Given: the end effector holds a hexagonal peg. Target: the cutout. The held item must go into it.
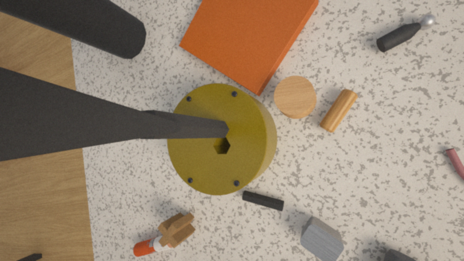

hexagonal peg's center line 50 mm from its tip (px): (197,128)
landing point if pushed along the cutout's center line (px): (220,129)

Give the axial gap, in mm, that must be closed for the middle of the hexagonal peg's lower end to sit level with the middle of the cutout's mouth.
Unclear at this size: probably 0 to 15 mm. A closer look would settle it.

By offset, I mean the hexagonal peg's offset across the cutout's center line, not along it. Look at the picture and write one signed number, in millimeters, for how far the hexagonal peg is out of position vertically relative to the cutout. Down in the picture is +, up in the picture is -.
-18.2 mm

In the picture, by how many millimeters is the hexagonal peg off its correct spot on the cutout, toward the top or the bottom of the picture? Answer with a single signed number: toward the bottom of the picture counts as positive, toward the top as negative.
-18.2 mm
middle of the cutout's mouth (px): (221,145)

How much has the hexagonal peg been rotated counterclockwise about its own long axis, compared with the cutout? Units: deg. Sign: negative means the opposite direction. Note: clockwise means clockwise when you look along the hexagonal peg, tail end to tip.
-1
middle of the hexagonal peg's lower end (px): (220,129)
